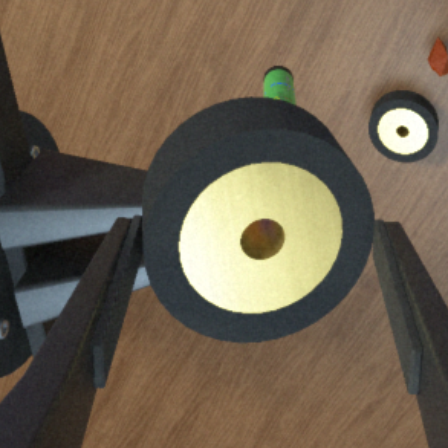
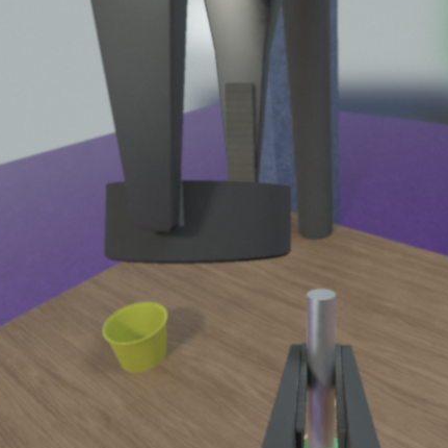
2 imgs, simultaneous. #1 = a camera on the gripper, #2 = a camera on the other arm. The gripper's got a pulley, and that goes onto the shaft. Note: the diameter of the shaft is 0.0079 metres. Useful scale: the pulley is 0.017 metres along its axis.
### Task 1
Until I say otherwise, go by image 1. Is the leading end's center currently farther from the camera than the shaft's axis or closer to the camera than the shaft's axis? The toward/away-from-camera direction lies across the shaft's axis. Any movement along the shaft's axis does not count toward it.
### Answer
closer
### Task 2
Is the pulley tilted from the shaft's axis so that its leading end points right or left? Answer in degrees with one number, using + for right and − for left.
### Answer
-11
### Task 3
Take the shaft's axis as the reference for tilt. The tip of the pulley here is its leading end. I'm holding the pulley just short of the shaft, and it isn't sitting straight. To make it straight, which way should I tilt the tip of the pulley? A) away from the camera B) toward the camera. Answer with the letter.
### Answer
B
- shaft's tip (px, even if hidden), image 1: (290, 271)
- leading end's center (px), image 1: (247, 193)
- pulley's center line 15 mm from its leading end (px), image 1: (260, 232)
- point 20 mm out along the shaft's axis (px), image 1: (294, 332)
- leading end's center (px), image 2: (202, 254)
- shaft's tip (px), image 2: (321, 294)
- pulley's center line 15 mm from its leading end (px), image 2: (202, 196)
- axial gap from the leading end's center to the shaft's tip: 12.8 mm
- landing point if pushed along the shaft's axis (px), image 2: (203, 302)
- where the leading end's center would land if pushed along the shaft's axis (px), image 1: (248, 164)
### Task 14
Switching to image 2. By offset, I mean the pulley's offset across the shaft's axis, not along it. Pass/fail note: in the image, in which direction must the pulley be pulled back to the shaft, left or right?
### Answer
Right
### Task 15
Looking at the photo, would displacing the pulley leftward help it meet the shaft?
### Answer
No
